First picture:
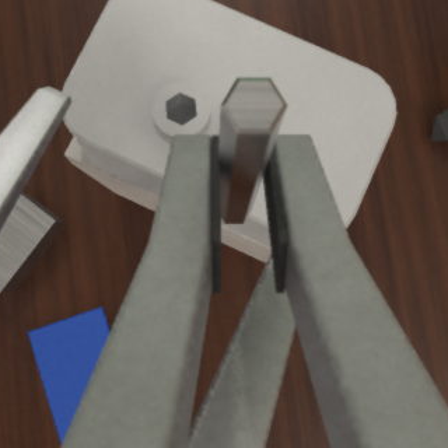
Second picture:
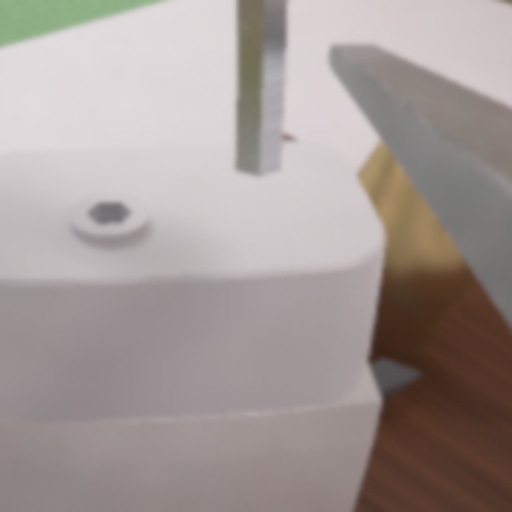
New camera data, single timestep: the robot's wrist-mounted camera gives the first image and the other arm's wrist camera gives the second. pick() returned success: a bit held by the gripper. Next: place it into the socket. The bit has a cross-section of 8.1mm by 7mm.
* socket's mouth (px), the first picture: (181, 108)
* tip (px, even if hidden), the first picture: (234, 208)
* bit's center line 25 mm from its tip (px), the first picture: (237, 188)
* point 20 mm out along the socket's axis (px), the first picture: (177, 84)
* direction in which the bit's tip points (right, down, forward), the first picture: [0.00, 0.20, 0.98]
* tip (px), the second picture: (257, 166)
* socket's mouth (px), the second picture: (109, 212)
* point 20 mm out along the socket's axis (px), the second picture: (104, 117)
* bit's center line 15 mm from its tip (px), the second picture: (260, 77)
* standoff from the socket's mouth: 20.7 mm
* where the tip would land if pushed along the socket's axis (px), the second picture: (252, 272)
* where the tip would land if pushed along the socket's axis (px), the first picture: (231, 221)
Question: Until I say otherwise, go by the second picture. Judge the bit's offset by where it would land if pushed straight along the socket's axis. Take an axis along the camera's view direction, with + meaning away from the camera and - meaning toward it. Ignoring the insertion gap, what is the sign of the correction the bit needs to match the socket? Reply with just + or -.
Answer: +
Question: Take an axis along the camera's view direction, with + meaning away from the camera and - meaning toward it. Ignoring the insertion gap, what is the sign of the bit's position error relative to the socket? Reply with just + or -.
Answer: -
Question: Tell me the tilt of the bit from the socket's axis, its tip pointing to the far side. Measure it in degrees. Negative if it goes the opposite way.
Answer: 0
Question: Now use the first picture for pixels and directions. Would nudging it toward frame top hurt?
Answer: No
